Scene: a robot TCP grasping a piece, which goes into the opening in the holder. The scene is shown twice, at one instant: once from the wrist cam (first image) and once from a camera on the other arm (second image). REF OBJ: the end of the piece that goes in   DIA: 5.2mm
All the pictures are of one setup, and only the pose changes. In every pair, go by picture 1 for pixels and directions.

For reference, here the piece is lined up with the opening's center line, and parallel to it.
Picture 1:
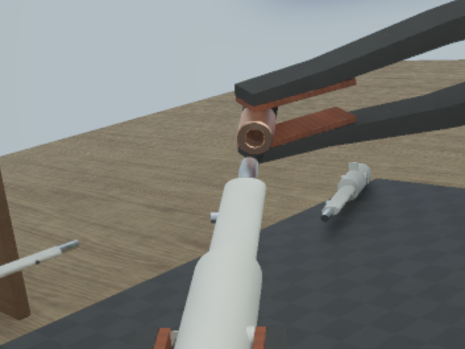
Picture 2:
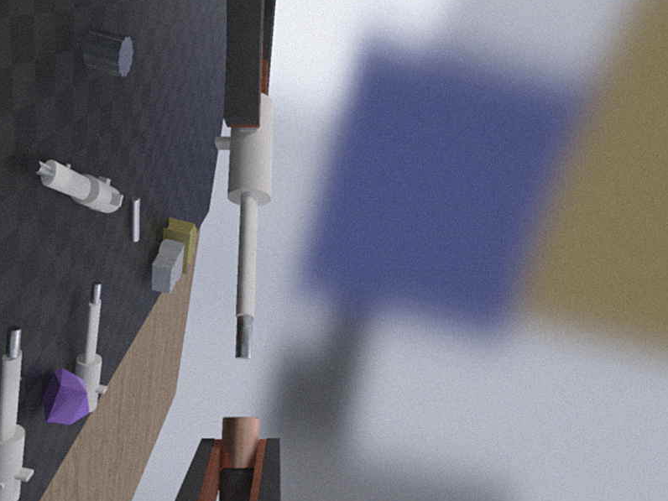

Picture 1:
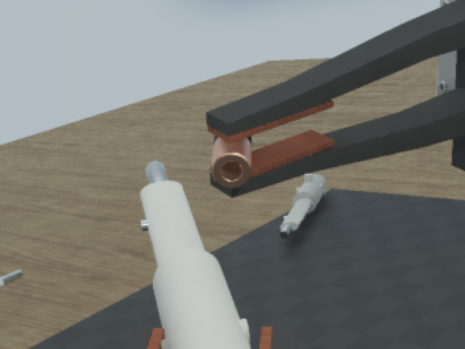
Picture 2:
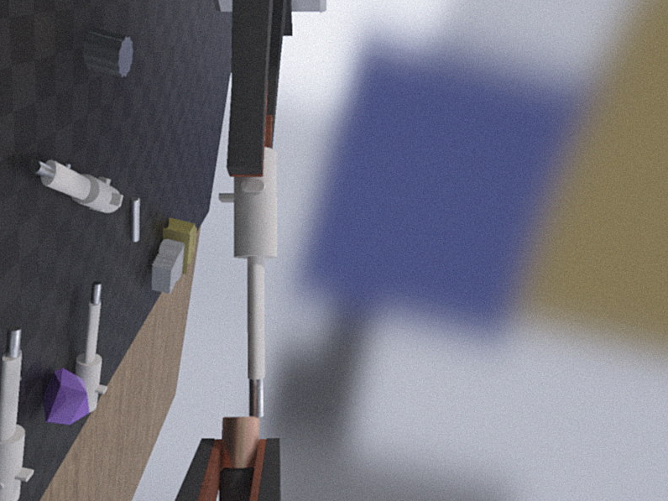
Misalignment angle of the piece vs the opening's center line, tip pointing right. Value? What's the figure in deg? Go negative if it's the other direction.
-13.0
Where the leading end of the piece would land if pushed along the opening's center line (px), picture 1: (155, 167)
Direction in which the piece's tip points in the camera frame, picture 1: [-0.33, -0.34, 0.88]
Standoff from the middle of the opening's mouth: 1 mm

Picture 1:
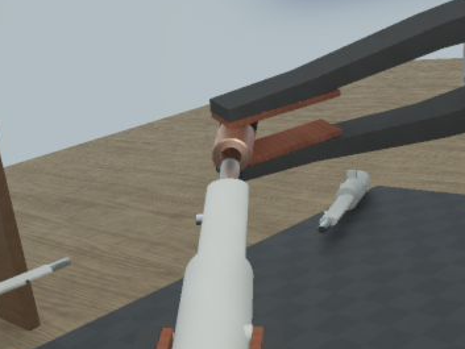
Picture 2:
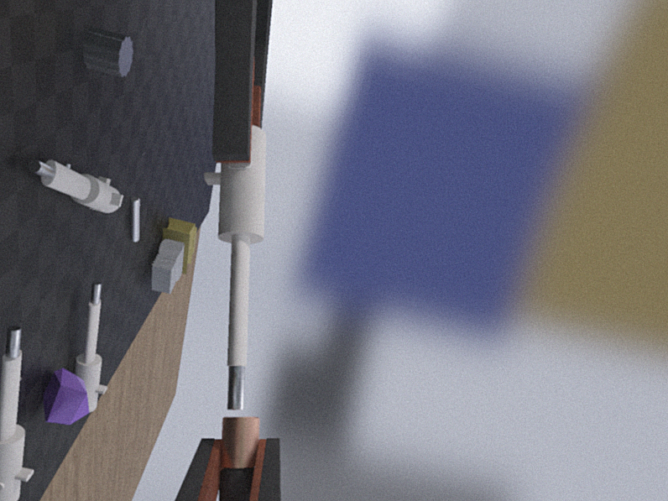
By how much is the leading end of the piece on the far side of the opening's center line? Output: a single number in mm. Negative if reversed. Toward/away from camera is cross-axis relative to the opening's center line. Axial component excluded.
2
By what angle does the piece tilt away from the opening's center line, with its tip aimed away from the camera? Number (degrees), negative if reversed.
1.0
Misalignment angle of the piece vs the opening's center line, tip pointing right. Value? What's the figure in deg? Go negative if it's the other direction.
-3.4
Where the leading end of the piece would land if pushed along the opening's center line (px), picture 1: (231, 162)
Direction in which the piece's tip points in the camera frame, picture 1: [-0.08, -0.34, 0.94]
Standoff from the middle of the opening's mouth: 2 mm

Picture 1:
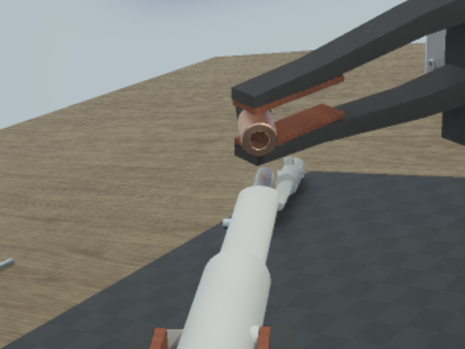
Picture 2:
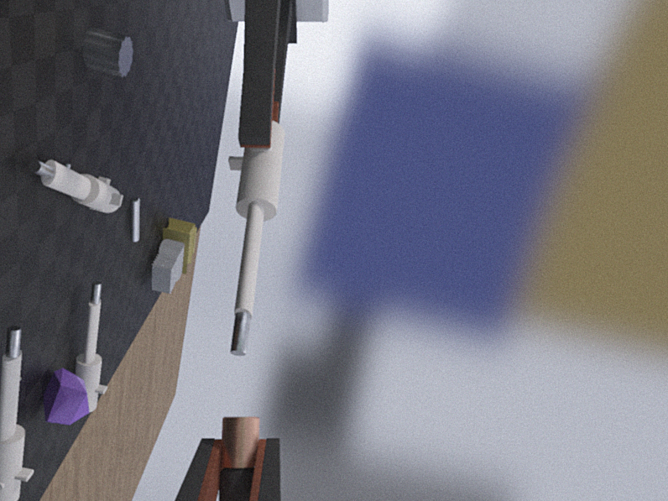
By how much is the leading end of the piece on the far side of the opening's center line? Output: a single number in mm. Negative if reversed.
2
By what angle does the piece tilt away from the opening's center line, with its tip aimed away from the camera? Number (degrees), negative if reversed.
4.7
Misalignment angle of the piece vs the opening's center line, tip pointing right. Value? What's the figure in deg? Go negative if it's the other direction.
11.2
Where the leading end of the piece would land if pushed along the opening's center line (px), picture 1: (259, 145)
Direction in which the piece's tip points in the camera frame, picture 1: [0.03, -0.31, 0.95]
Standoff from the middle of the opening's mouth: 19 mm

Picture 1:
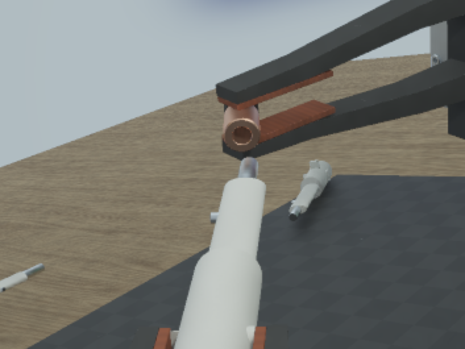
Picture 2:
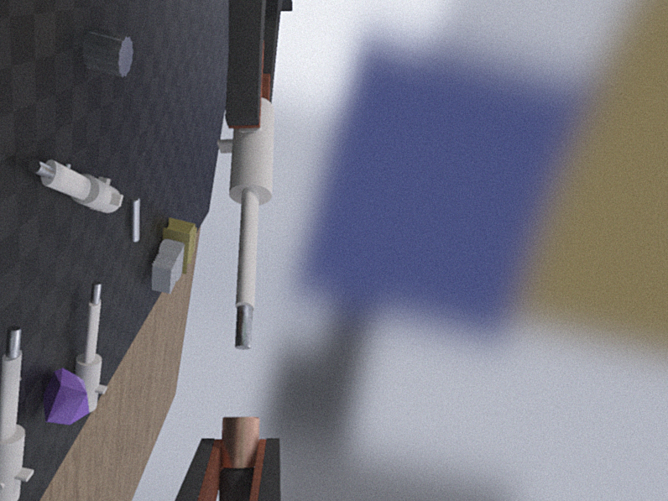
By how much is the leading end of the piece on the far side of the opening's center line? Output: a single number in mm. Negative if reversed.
0
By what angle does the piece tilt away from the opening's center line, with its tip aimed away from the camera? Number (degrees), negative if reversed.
-0.5
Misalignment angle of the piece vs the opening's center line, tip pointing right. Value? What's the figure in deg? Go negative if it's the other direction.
6.0
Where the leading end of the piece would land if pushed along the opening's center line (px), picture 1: (248, 135)
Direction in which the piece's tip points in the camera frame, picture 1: [-0.01, -0.35, 0.94]
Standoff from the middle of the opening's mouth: 21 mm
